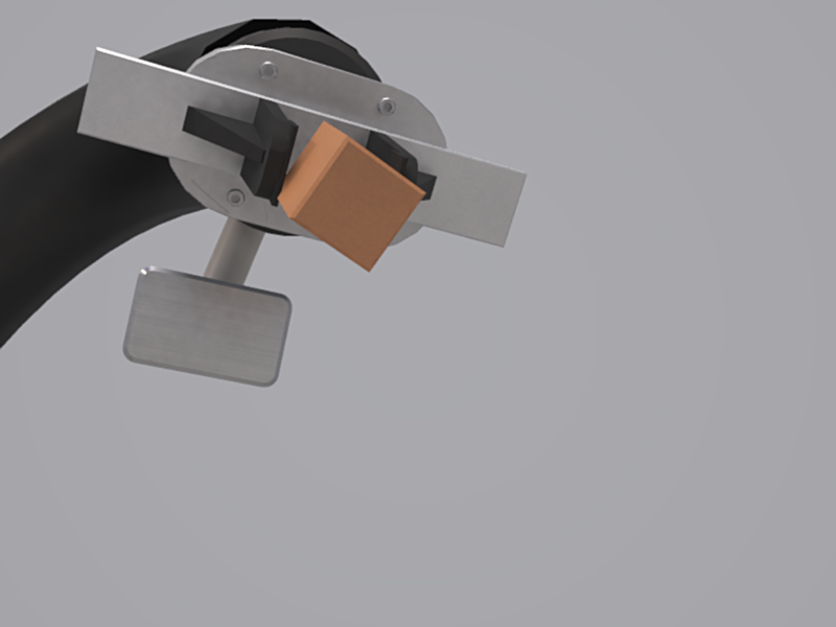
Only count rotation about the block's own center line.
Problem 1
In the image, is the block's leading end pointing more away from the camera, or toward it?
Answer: Toward
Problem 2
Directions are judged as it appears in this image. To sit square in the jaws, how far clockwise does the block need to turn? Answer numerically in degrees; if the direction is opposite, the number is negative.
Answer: -20
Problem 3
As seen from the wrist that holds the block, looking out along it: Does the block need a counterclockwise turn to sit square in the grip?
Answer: No
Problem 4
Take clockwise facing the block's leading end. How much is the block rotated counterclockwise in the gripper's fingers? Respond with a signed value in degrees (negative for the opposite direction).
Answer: -20
